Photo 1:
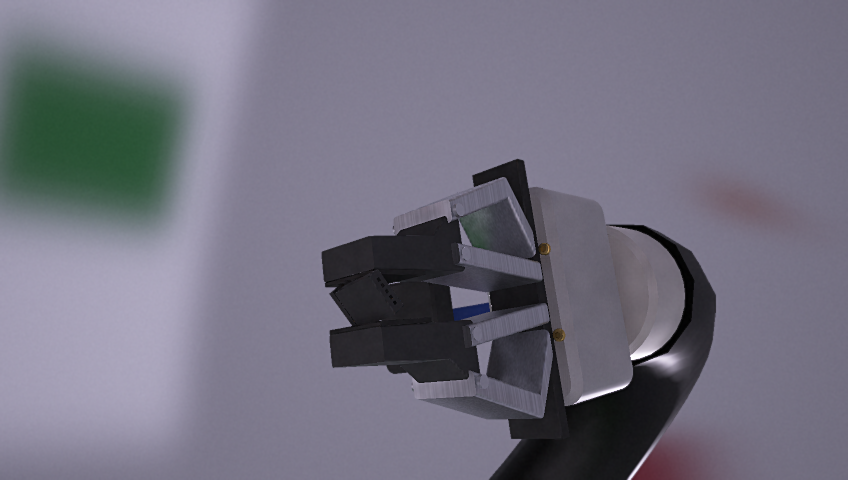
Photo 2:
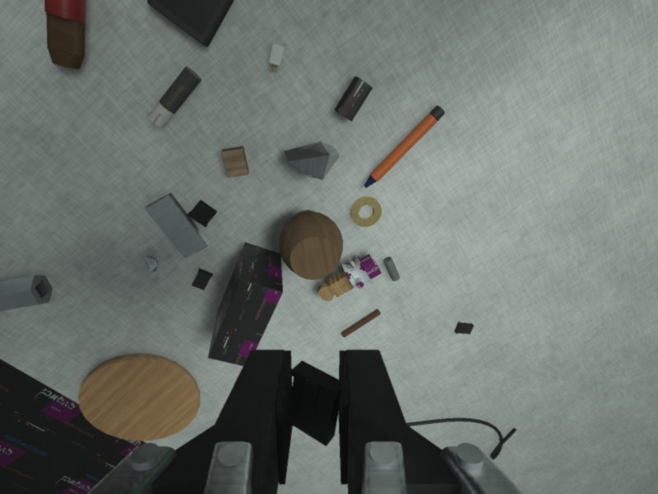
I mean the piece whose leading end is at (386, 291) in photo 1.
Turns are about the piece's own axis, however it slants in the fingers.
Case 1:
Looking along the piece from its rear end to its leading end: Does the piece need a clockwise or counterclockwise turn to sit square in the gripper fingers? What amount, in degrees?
counterclockwise, 32°
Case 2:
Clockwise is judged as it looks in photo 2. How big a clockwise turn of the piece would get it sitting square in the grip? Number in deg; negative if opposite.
-32
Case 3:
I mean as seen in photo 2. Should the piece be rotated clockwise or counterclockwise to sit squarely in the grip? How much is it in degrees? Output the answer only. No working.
counterclockwise, 32°
